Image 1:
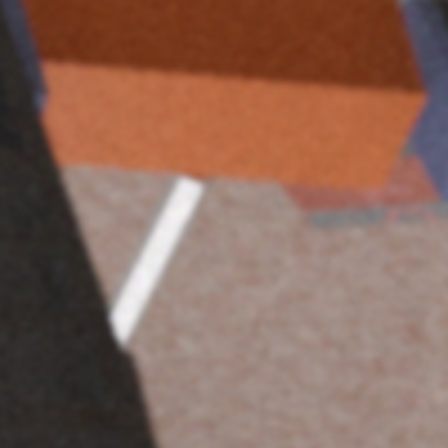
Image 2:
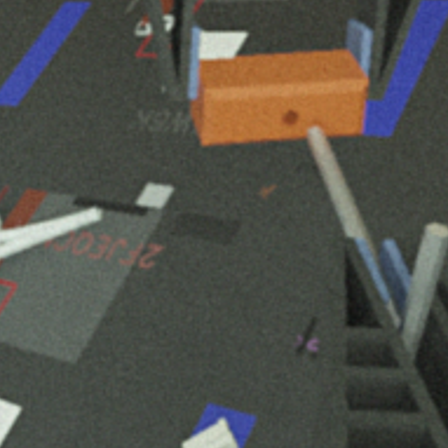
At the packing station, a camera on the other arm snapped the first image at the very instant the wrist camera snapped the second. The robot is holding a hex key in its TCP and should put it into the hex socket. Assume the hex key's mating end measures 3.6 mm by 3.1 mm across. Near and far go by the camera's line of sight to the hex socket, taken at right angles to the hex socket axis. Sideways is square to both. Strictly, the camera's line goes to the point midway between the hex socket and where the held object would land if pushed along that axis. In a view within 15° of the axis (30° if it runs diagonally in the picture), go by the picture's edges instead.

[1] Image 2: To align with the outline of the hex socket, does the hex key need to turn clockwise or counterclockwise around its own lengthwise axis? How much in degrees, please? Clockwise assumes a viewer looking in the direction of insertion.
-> Can't tell exactly from this view: somewhere between 4° clockwise and 32° counterclockwise. I'd look again from closer, or from another side.
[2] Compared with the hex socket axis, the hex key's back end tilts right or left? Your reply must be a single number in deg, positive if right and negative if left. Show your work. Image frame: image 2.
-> Leading end at (314, 133)
50 mm back along its center line: (378, 284)
If it were straight, that would be at (396, 281)
The difference has a component of 17.3 px left
At about 5.91 px/mm, that's 17.3 / 5.91 = 2.9 mm
Its back end leans asin(2.9 / 50) = 3° that way, so its leading end points right
Final answer: -3
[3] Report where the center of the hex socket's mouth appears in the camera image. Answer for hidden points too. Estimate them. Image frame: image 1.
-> (178, 122)
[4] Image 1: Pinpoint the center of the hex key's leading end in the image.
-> (196, 170)
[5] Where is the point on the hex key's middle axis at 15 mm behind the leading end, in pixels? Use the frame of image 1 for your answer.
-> (153, 256)
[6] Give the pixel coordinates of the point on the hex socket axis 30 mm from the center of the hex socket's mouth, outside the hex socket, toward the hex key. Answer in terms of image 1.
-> (113, 299)
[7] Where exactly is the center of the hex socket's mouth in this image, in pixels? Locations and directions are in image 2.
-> (290, 118)
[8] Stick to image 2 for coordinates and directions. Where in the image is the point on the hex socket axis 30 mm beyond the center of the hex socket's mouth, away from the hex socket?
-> (330, 195)
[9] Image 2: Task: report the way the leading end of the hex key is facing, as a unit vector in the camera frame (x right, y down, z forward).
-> [-0.02, -0.46, 0.89]
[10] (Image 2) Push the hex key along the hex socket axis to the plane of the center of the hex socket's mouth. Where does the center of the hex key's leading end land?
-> (305, 116)
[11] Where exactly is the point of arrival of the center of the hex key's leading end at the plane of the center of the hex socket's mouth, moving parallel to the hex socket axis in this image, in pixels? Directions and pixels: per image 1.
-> (213, 126)
